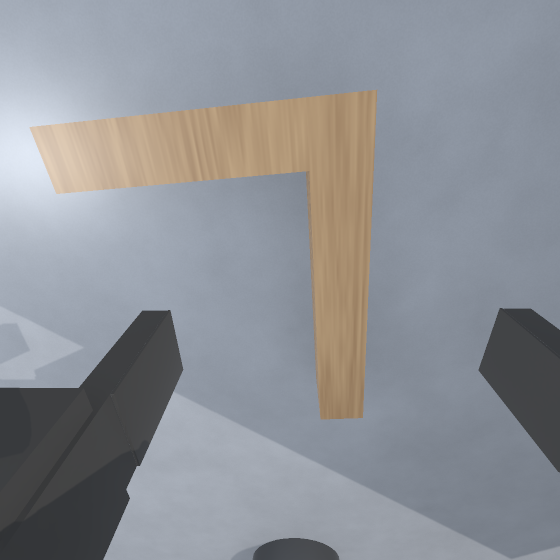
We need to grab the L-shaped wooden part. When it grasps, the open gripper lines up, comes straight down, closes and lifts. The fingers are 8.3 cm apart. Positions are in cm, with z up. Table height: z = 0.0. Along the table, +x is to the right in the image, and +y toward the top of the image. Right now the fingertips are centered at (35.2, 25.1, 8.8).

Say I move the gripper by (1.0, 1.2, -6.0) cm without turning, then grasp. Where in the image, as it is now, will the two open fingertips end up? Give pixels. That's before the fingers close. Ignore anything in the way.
(241, 233) and (436, 230)

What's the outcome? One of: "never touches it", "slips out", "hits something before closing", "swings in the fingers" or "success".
success

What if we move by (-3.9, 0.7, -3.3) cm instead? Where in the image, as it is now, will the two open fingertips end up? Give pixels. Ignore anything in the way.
(99, 266) and (327, 264)

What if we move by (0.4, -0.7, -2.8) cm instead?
(215, 309) and (446, 307)

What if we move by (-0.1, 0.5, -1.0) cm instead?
(183, 305) and (471, 304)

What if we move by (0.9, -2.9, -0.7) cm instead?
(223, 399) and (477, 401)

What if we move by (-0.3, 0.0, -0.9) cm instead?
(178, 322) and (461, 321)

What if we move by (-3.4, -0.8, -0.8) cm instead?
(81, 344) and (349, 344)
